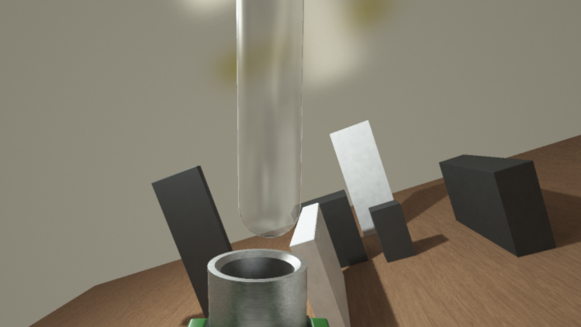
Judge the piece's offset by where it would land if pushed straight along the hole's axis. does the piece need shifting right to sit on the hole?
no
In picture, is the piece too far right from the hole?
Yes
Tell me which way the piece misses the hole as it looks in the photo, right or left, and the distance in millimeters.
Right, 3 millimeters
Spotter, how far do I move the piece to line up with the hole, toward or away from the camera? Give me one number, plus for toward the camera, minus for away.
+2 mm
